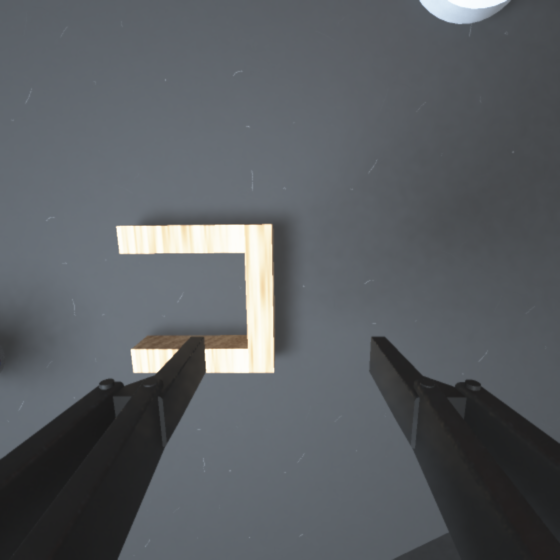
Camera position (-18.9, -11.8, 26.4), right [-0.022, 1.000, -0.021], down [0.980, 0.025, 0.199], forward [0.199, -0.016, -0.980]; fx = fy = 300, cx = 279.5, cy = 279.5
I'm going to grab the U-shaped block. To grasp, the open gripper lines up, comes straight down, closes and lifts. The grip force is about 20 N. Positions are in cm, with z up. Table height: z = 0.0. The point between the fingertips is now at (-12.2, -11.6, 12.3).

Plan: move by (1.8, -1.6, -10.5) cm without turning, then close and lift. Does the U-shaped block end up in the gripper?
Yes

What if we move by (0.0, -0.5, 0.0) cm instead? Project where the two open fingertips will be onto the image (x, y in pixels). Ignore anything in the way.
(196, 354) and (360, 354)

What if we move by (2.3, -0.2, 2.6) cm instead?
(186, 429) and (378, 430)

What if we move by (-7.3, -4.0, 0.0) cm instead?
(114, 203) and (294, 201)

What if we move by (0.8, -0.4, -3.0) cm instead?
(212, 344) and (349, 344)

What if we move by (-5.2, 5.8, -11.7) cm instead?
(308, 239) and (406, 238)

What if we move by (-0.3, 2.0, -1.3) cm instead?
(247, 340) and (401, 340)

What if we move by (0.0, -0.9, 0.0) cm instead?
(187, 353) and (351, 353)

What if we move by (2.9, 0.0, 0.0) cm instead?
(206, 405) and (365, 406)
